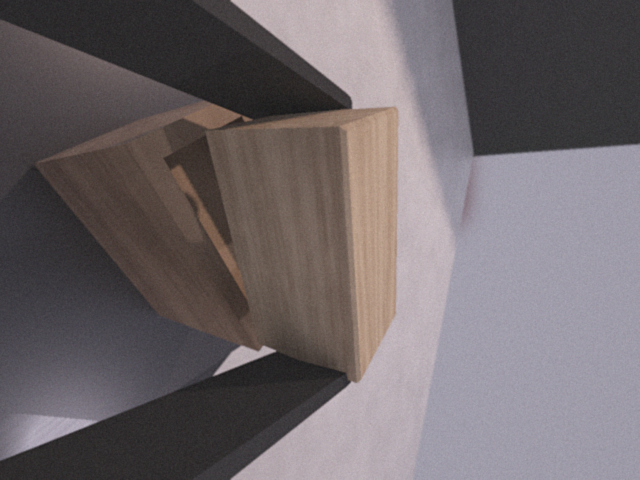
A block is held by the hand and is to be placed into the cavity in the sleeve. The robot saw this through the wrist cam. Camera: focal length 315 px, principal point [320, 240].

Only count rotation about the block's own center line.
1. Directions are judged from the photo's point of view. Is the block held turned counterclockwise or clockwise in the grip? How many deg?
Counterclockwise, 26°
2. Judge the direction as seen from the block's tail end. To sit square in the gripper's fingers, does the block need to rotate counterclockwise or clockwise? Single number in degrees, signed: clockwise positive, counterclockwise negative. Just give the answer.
26
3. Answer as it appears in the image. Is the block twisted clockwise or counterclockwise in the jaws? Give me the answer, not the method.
Counterclockwise
